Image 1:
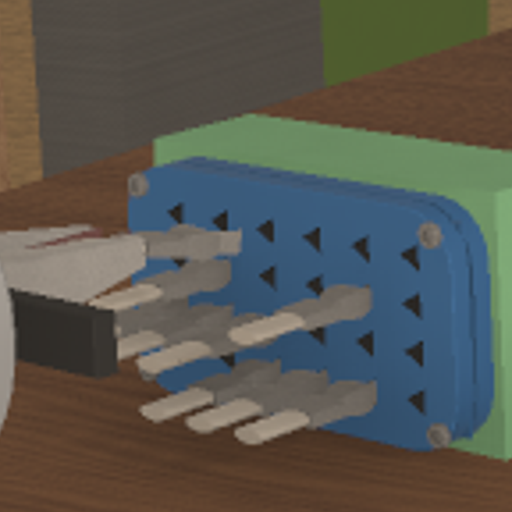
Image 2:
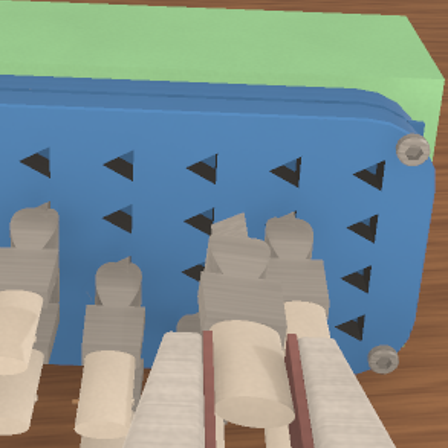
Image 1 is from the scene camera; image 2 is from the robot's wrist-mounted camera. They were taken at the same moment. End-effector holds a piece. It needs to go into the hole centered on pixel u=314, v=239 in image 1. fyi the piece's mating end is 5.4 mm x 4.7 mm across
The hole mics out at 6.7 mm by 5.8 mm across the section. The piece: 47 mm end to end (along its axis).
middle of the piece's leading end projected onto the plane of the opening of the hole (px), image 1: x=322, y=214
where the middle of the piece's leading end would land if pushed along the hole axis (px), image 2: x=225, y=138
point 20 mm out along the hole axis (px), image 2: x=208, y=230
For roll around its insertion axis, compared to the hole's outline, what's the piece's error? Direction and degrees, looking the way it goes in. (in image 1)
Clockwise 5°
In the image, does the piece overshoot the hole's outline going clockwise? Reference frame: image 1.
Yes.
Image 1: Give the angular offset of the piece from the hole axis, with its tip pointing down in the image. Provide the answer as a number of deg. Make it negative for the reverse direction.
+10
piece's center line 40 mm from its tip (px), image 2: x=249, y=372
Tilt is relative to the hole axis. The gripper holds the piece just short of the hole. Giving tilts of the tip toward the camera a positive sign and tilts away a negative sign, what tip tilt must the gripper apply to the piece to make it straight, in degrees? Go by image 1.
+4°
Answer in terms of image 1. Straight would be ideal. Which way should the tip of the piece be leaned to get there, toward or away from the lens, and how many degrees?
Toward the lens, 4°
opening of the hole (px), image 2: x=206, y=168
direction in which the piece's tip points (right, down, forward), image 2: [0.01, -0.18, 0.98]
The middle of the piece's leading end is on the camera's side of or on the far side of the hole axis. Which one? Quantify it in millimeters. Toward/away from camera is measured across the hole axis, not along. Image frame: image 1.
camera's side, 5 mm
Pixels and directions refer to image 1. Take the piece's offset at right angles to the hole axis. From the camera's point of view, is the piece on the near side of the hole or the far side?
The near side.
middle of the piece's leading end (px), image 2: x=231, y=226
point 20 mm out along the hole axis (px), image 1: x=254, y=257
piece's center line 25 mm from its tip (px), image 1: x=156, y=244
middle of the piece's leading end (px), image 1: x=236, y=240
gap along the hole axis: 29 mm
